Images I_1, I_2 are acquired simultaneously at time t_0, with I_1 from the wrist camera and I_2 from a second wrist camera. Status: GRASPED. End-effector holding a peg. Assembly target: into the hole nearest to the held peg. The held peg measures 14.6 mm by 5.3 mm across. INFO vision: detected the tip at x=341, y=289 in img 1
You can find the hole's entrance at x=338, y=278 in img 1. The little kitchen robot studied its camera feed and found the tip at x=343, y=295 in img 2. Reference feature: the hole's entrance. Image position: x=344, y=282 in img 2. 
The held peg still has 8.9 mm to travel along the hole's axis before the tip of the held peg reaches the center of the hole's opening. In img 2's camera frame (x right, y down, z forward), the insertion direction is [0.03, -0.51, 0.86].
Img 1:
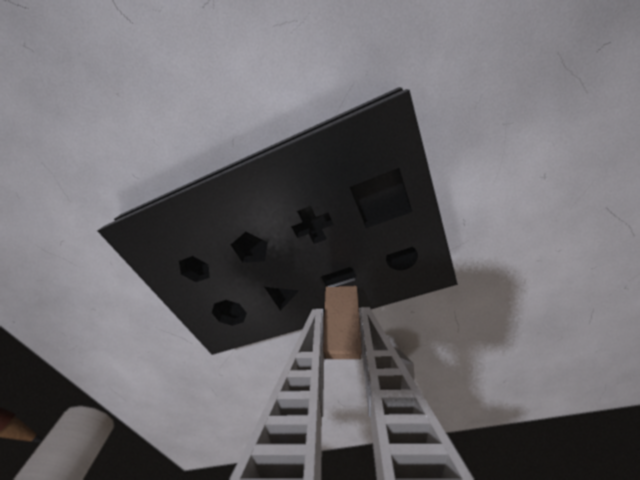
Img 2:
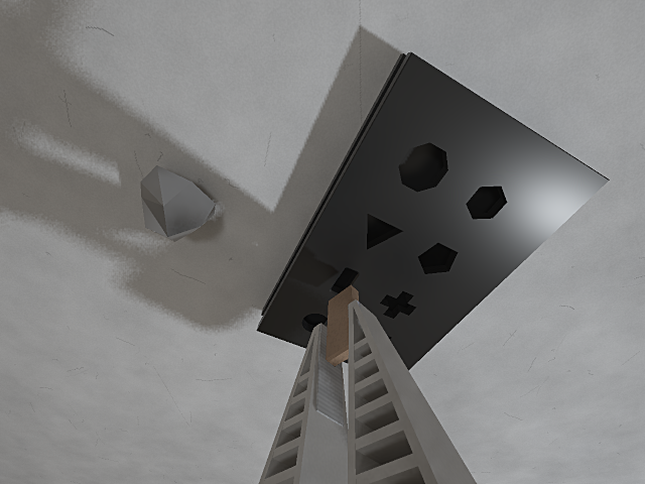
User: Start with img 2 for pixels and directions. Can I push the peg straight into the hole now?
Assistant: Not yet. Swing the peg's back end 3° away from the camera, pivoting on its tip. Twist it 19° counterclockwise, as seen from its back end. Move the peg 0.9 mm right and 0.7 mm toward the camera. Then slide it straight in.
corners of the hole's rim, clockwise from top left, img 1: x=320, y=277, x=351, y=267, x=356, y=278, x=326, y=287
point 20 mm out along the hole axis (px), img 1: x=339, y=305
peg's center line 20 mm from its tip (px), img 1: x=341, y=322
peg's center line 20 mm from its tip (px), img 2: x=343, y=324
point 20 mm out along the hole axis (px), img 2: x=345, y=310
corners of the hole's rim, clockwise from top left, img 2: x=345, y=267, x=358, y=273, x=342, y=296, x=330, y=291
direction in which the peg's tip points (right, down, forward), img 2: [0.05, -0.46, 0.89]
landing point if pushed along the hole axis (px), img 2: x=342, y=283
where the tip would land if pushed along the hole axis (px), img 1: x=340, y=277
